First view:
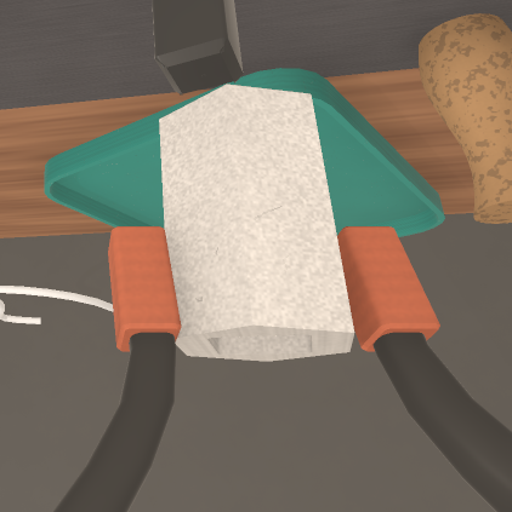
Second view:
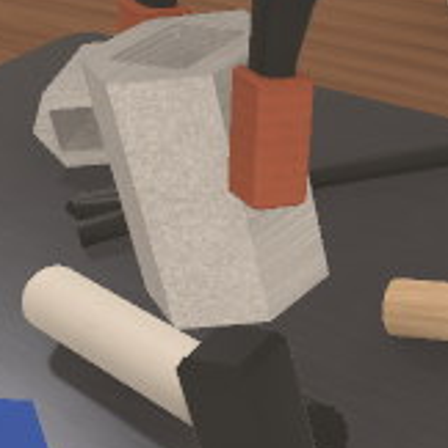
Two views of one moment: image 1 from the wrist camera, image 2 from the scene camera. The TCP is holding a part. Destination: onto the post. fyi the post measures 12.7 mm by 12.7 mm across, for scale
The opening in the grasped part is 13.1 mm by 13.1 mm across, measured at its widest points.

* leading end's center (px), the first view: [236, 126]
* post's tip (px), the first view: [200, 74]
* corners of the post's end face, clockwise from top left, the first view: [161, 66], [223, 49], [237, 82], [180, 96]
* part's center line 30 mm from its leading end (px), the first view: [256, 304]
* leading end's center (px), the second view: [237, 284]
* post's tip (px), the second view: [229, 343]
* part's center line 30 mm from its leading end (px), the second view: [188, 87]
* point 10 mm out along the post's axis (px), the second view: [213, 287]
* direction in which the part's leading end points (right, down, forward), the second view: [0.11, 0.82, 0.55]
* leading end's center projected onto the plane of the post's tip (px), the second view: [255, 350]
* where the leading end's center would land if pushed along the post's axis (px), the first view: [229, 69]

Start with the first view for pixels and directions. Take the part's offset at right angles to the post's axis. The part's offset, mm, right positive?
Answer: 5 mm

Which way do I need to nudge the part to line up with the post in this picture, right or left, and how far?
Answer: Left, 5 mm

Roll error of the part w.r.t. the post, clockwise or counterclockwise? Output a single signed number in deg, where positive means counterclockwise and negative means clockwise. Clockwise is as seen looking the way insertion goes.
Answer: -7

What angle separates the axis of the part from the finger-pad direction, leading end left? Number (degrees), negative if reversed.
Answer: -3

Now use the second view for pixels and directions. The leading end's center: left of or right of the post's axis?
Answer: right
